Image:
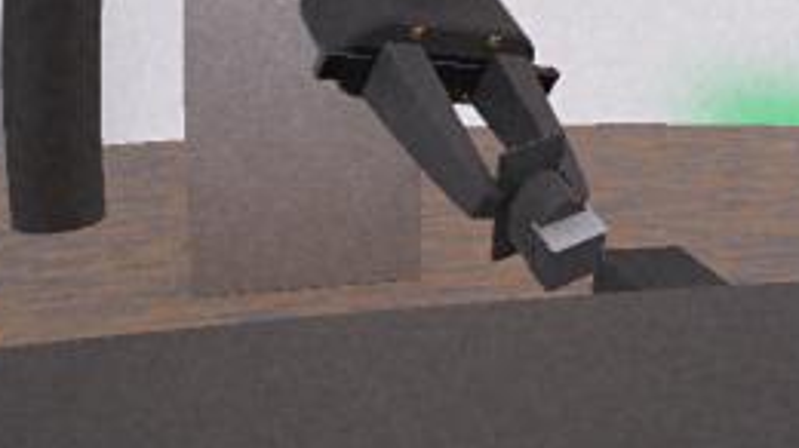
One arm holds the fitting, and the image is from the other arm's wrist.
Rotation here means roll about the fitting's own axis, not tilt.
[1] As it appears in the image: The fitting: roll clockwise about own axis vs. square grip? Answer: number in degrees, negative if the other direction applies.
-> -23
